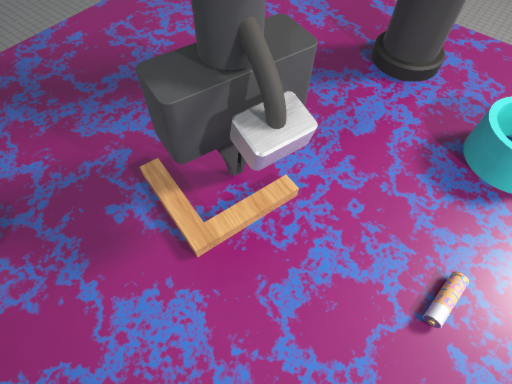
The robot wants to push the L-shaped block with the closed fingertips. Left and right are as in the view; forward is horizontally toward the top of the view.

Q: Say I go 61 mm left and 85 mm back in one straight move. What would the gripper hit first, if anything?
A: The L-shaped block
